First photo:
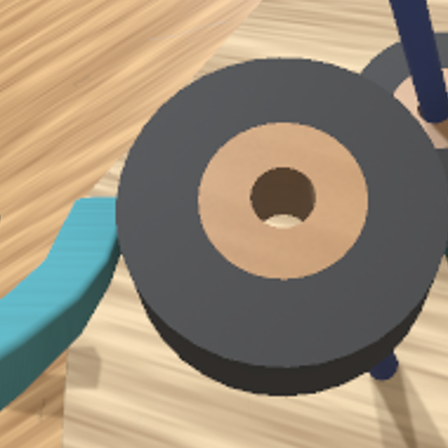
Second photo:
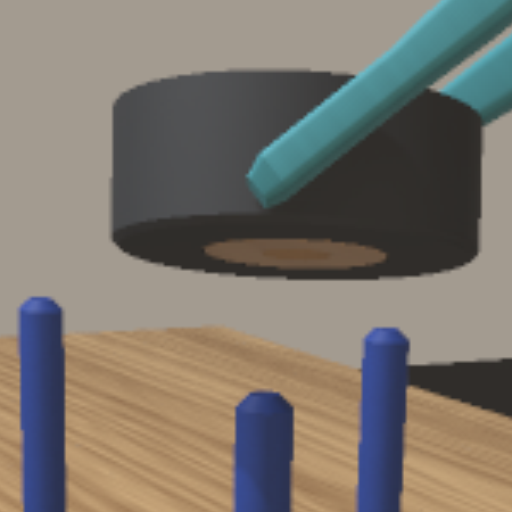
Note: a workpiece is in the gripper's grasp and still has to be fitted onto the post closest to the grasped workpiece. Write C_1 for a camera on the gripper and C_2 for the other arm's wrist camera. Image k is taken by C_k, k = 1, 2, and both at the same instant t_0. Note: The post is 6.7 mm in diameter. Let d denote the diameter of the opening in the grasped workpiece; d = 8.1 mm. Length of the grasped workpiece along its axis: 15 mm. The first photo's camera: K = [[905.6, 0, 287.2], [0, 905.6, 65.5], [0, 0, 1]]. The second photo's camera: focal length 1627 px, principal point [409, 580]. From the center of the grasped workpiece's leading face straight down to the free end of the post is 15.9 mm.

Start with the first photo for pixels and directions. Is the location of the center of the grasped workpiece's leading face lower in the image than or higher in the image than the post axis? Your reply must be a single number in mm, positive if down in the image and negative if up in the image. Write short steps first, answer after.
Lower end at [283, 242], post at [310, 260]
Gap along the axis ≈ 15.9 mm
Pushed straight on, it lands at [310, 280]
Its miss has a component of 19.9 px down in the image
Scale that way ≈ 6.36 px/mm
Offset = 19.9 / 6.36 = 3.1 mm
Answer: +3.1
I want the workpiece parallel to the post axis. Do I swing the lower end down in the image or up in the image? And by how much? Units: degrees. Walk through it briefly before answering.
Lower end at [283, 242]
10 mm back along its center line: [283, 213]
If it were straight, that would be at [262, 214]
The difference has a component of 0.1 px up in the image
At about 7.32 px/mm, that's 0.1 / 7.32 = 0.0 mm
Its upper end leans asin(0.0 / 10) = 0° that way
Answer: 0°
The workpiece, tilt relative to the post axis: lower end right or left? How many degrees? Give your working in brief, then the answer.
Lower end at [283, 242]
10 mm back along its center line: [283, 213]
If it were straight, that would be at [262, 214]
The difference has a component of 19.8 px right
At about 7.6 px/mm, that's 19.8 / 7.6 = 2.6 mm
Its upper end leans asin(2.6 / 10) = 15° that way, so its lower end points left
Answer: 15° left
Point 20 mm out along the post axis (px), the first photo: [275, 209]
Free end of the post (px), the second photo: [265, 394]
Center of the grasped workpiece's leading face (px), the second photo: [296, 254]
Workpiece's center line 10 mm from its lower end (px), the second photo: [298, 164]
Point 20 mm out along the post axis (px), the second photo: [269, 215]
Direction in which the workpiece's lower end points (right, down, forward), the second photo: [-0.02, 1.00, 0.04]
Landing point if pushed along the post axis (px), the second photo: [292, 394]
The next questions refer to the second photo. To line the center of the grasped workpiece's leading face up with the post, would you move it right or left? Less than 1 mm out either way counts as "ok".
Left
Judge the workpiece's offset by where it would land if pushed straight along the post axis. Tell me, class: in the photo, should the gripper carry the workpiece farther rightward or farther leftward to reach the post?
It should carry it farther leftward.
